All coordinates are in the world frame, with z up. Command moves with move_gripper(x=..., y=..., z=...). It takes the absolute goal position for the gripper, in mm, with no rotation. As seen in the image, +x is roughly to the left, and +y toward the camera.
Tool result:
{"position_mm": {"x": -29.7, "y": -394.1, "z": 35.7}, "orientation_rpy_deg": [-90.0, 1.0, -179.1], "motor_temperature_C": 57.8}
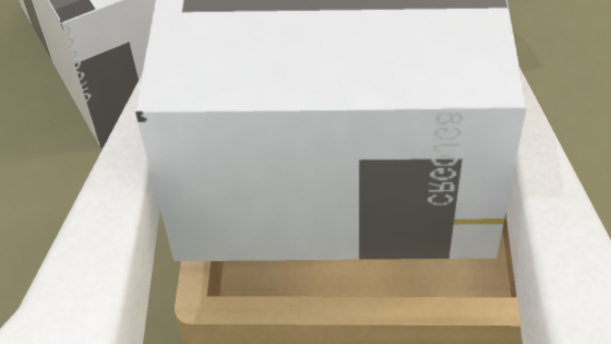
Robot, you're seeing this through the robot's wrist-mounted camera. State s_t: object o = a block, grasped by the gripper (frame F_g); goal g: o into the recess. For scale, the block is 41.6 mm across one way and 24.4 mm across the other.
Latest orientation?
[-90.0, 1.0, -179.1]

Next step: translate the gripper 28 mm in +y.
move_gripper(x=-29.7, y=-366.1, z=35.7)
